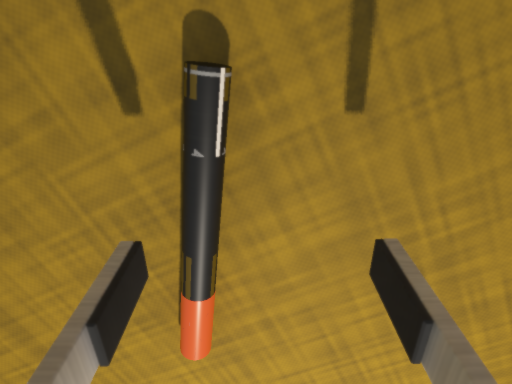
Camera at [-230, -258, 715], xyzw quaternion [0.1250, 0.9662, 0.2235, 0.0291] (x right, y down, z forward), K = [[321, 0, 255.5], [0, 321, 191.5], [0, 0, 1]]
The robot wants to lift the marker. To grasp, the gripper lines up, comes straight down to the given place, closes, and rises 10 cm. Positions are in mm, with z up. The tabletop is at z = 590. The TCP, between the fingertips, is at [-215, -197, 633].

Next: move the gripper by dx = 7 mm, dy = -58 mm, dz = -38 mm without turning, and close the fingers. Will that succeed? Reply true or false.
true

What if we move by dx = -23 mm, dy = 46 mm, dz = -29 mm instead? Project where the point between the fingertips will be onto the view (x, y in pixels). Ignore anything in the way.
[333, 287]

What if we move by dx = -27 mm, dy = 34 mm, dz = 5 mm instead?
[361, 329]

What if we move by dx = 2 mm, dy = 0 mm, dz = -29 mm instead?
[253, 212]

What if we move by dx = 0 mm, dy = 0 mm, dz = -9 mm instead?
[258, 241]

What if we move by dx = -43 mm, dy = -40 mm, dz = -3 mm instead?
[383, 91]

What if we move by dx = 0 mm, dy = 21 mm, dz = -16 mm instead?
[271, 274]
